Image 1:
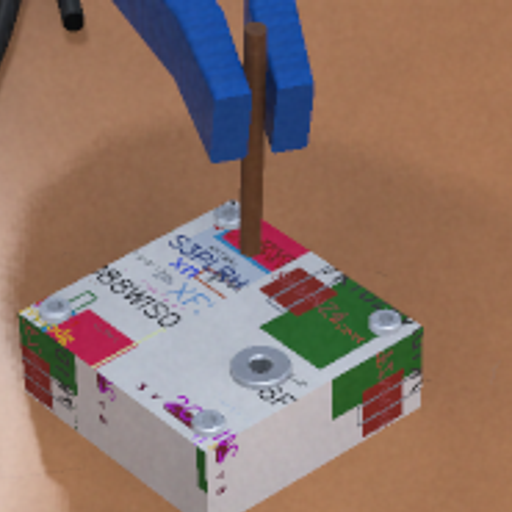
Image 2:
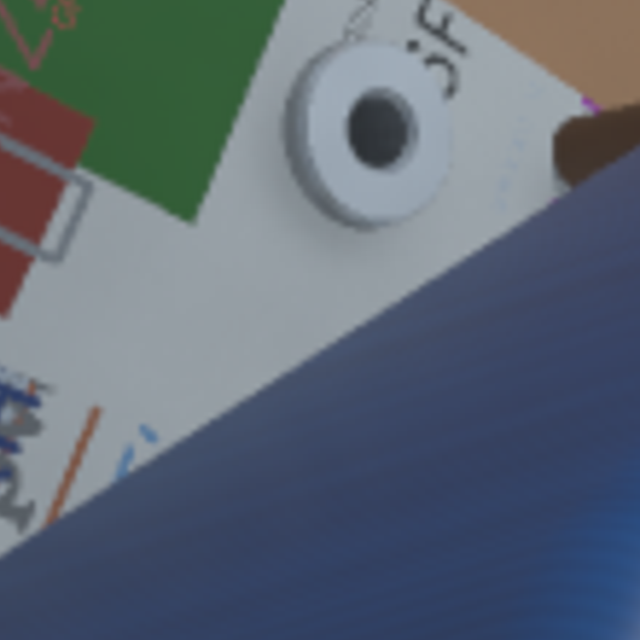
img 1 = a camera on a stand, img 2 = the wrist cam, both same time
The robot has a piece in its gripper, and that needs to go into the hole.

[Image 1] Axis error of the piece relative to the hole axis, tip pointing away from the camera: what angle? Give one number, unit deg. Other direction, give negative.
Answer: -1

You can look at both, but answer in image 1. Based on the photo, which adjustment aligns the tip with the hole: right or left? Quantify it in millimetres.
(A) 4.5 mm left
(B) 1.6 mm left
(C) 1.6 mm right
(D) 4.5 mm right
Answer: C

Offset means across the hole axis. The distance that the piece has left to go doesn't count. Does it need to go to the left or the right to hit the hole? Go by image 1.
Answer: right

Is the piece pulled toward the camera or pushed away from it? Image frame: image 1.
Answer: pushed

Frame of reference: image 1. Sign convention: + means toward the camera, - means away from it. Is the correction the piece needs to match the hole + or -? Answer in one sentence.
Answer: The correction is +.

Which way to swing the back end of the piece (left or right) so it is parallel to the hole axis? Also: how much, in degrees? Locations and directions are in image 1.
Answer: left, 2 degrees

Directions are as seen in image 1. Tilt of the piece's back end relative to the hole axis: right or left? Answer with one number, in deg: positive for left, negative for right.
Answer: -2
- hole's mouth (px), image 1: (260, 363)
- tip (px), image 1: (250, 250)
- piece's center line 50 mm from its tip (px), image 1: (255, 35)
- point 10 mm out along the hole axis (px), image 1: (259, 325)
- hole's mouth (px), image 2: (382, 130)
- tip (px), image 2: (577, 154)
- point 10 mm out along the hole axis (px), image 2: (495, 110)
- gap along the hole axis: 22.8 mm
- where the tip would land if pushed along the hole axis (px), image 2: (303, 200)
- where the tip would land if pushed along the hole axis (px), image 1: (252, 340)

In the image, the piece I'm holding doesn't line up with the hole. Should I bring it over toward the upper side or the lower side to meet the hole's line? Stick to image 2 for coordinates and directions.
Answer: upper

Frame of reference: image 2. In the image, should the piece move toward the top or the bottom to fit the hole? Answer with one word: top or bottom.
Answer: top
